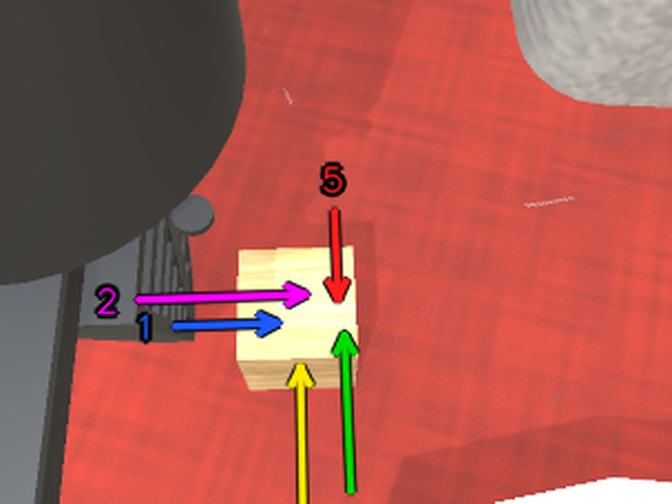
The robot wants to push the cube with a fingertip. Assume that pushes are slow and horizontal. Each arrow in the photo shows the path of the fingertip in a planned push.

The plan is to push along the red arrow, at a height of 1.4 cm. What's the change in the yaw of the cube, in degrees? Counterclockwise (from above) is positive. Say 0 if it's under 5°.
-19
